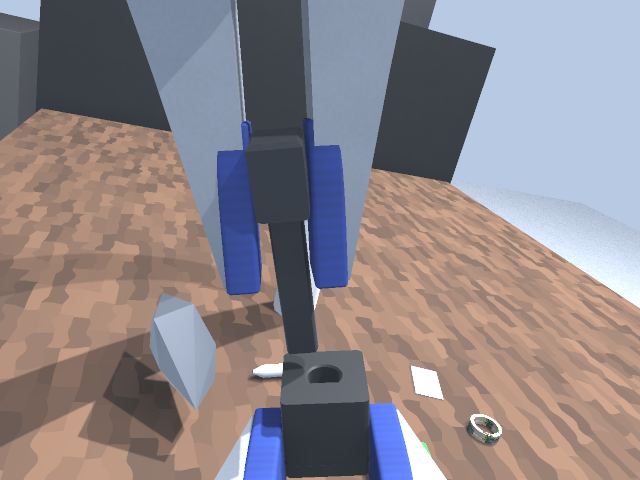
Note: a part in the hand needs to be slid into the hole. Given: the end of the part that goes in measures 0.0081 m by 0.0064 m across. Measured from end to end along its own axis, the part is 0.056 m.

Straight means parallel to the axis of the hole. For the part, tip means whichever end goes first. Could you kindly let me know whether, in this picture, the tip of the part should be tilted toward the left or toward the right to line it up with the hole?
The tip should be tilted toward the left.

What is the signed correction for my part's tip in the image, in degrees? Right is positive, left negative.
-3°

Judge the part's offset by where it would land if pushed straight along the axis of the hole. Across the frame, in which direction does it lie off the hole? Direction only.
left

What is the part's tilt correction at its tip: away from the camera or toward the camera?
The tip needs 7° toward the camera.

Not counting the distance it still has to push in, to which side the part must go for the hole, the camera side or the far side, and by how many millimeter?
To the camera side, 5.6 mm.

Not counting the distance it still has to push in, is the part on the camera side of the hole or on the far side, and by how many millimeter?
On the far side, 5.6 mm.
